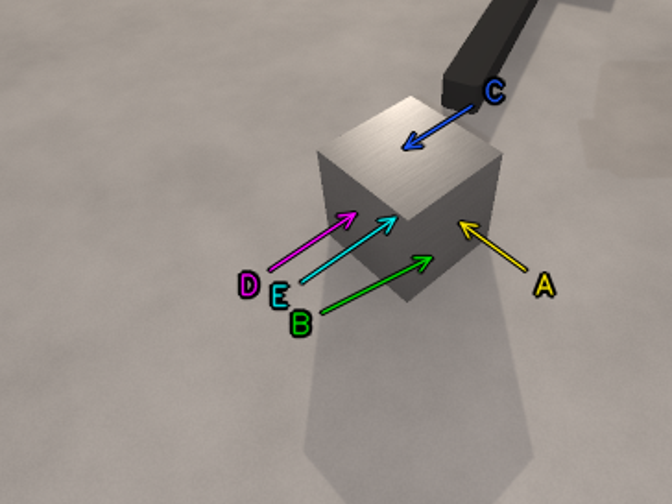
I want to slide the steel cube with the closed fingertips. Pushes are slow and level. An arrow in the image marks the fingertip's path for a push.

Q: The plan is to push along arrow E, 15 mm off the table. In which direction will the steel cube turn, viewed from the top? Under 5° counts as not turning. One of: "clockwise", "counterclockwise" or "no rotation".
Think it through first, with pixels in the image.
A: The push goes from (301, 282) to (394, 218).
In the image, it goes mostly right.
The center of mass is at (408, 197). Projected to the push's height, it's at (408, 208).
The push's line passes through the center of mass.
Pushing right, through the center of mass, slides it with almost no turn.
Answer: no rotation
